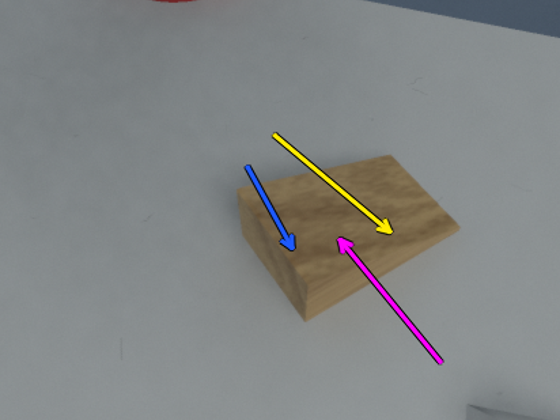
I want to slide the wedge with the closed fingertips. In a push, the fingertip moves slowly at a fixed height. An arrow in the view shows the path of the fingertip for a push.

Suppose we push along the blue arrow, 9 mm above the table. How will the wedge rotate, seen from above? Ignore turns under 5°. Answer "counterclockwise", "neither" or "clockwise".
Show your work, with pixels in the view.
The push goes from [247, 167] to [292, 248].
In the view, it goes mostly down.
The center of mass is at [331, 230].
The push's line passes left of the center of mass.
Pushing down, left of the center of mass, turns it counterclockwise.
Answer: counterclockwise
